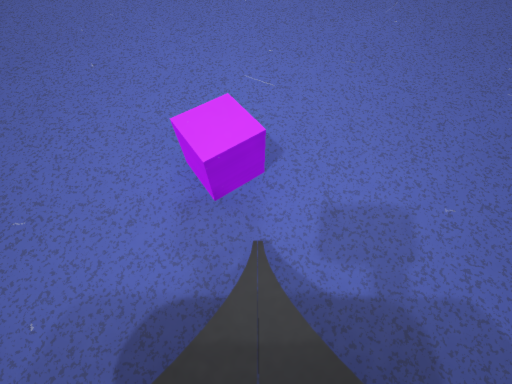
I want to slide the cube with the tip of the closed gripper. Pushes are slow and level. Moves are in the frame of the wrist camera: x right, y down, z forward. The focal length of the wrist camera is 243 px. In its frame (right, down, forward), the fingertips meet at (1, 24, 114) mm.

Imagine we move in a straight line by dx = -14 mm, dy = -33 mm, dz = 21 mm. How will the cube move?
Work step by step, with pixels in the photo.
The push goes from (257, 243) to (232, 175).
In the photo, it goes mostly up.
The center of mass is at (221, 147). Projected to the push's height, it's at (223, 161).
The push's line passes through the center of mass.
Pushing up, through the center of mass, slides it with almost no turn.
Answer: It slides along with almost no turn.
